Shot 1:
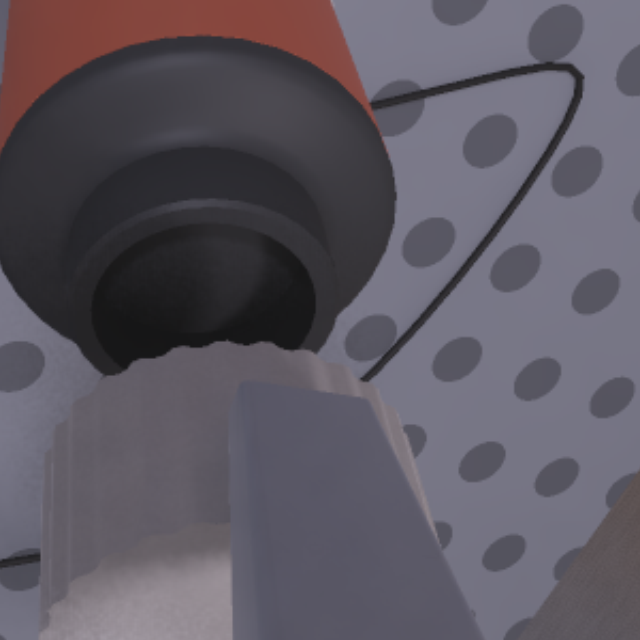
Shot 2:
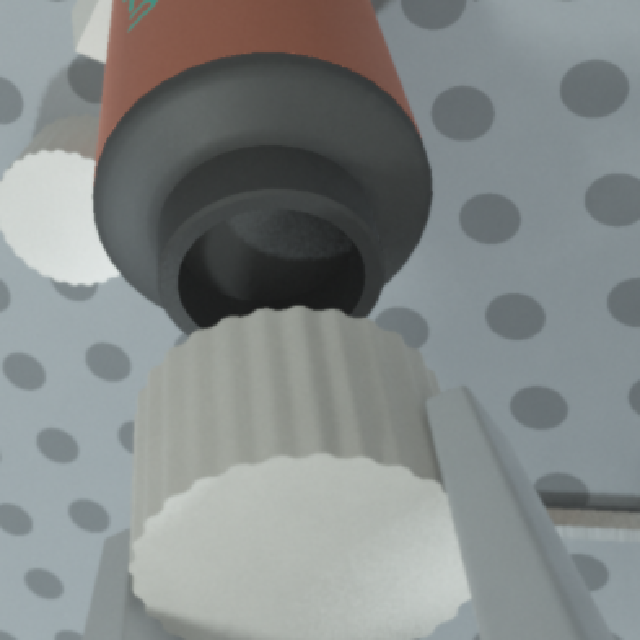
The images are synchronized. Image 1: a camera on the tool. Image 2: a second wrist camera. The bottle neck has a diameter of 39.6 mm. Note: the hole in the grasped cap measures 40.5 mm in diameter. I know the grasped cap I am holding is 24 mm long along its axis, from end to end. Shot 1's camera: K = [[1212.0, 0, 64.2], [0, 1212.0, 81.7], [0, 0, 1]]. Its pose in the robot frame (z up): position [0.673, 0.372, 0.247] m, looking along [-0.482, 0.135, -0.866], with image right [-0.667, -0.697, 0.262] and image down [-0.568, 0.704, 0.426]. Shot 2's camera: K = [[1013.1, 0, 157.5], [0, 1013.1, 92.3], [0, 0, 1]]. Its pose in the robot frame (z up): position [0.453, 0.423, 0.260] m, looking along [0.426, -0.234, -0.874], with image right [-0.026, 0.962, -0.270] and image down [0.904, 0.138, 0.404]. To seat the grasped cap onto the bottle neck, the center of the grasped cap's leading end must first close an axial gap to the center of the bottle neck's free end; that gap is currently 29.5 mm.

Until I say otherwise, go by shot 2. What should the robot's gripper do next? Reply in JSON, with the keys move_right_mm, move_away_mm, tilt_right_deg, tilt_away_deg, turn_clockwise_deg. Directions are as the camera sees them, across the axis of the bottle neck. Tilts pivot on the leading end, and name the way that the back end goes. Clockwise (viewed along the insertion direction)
{"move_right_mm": 0.1, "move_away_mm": 0.1, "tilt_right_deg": 0, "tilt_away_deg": 0, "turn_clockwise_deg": 0}
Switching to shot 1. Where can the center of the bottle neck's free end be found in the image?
x=203, y=311
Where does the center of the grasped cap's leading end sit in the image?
x=225, y=475
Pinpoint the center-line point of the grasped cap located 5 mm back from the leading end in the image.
x=229, y=508
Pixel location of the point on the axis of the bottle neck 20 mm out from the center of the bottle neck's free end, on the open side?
x=216, y=416
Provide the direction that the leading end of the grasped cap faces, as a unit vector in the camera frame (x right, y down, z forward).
[0.01, -0.53, 0.85]
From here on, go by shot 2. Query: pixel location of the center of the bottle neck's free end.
x=271, y=282
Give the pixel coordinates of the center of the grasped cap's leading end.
x=287, y=419
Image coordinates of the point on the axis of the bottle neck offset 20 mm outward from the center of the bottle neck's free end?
x=282, y=370
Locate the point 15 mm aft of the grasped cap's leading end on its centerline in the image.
x=298, y=508
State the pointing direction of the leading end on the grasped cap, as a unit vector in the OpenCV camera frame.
[0.01, -0.53, 0.85]
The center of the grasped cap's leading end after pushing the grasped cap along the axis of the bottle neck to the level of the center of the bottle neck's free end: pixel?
x=270, y=282
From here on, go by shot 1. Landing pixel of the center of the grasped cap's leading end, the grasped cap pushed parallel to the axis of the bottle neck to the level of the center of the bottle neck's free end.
x=204, y=311
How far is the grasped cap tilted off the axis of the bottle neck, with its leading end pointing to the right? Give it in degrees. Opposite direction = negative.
0.0
